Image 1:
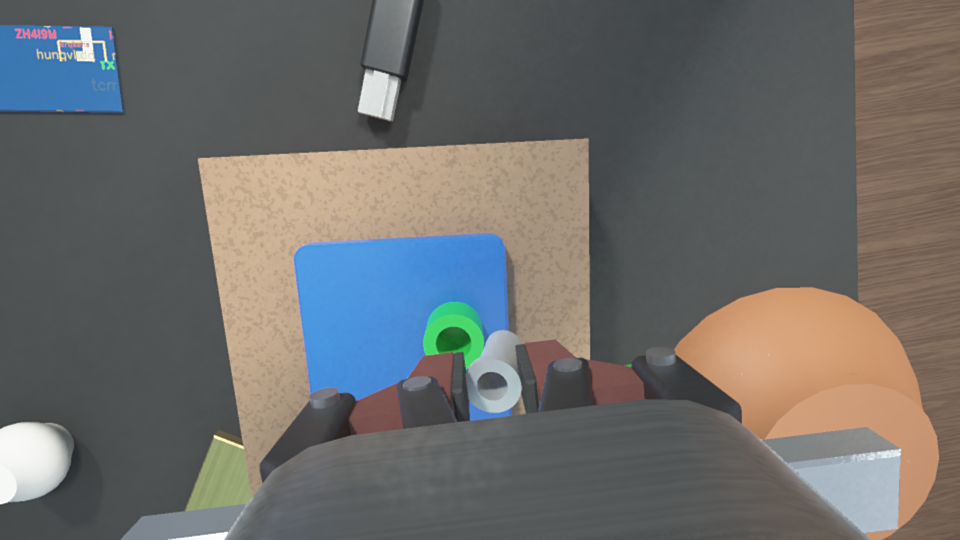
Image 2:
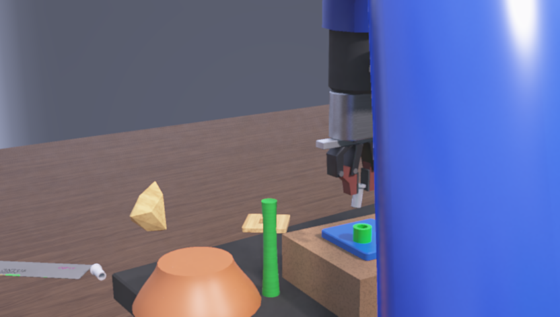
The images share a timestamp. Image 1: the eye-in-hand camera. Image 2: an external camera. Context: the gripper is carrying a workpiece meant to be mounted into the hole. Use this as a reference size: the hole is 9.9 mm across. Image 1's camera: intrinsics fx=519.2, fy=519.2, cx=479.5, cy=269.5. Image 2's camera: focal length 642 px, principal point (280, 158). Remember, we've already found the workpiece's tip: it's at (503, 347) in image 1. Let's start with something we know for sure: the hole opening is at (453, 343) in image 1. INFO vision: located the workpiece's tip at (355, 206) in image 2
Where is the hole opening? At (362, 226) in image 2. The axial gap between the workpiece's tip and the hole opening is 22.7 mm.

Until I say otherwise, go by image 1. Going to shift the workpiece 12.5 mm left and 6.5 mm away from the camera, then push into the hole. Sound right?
Not yet. Swing the workpiece's rear end 11 degrees right, pivoting on its leading end. Then make that move, and slide it straight in.
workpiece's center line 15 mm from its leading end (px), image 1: (495, 375)
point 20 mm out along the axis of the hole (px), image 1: (451, 372)
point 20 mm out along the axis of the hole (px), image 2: (362, 205)
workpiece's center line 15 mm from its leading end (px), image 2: (358, 189)
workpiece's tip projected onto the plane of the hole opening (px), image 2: (355, 231)
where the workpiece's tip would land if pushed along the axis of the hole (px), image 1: (497, 318)
